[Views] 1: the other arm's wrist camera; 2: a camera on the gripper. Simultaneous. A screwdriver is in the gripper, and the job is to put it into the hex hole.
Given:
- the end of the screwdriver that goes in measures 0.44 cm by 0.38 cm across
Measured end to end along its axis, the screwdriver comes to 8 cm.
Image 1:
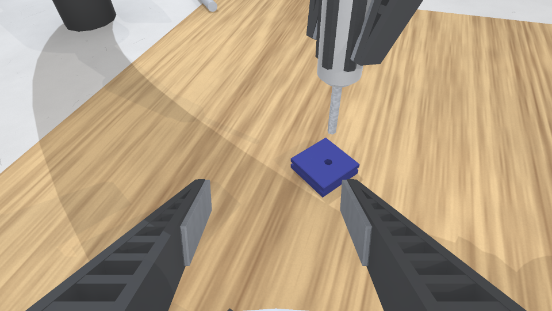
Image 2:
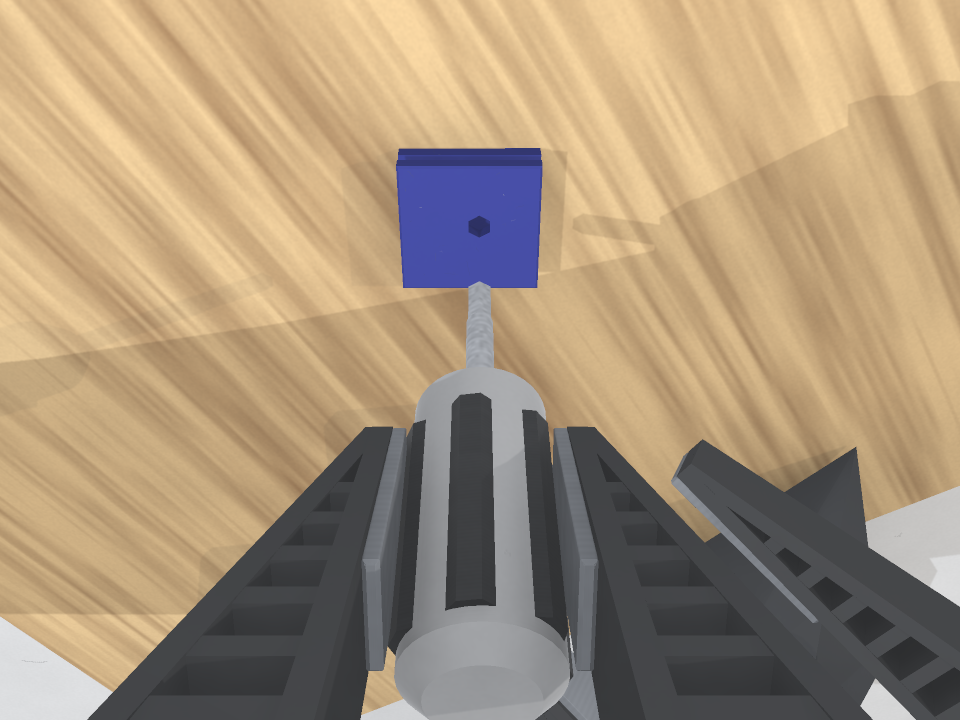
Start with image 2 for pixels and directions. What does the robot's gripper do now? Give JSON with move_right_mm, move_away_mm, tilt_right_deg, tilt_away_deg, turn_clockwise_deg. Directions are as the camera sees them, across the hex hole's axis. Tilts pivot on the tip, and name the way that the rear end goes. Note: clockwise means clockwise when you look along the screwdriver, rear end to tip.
{"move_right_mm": 0.0, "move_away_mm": -0.2, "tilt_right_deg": 0, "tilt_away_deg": 0, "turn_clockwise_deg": 0}
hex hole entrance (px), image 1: (328, 162)
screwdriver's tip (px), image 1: (331, 132)
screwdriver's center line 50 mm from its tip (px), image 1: (343, 38)
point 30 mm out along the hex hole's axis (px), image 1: (333, 120)
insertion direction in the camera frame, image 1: [0.04, 0.68, 0.73]
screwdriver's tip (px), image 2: (479, 291)
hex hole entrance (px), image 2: (479, 226)
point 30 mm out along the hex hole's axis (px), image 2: (479, 313)
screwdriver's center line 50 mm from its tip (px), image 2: (480, 496)
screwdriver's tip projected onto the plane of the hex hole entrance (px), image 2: (479, 227)
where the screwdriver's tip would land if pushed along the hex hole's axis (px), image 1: (328, 162)
